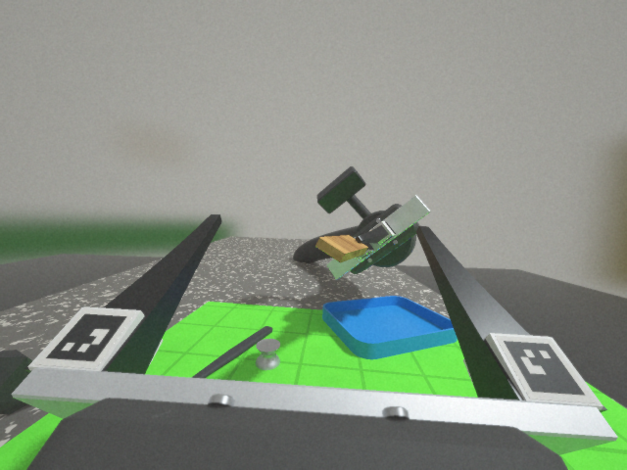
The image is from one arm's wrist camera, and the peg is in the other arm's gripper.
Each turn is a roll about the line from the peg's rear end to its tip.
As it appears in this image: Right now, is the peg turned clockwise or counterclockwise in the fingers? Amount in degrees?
22 degrees counterclockwise

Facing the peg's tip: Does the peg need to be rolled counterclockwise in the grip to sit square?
no

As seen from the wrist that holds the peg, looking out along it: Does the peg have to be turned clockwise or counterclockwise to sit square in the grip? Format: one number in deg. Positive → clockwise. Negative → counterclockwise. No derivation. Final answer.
-22
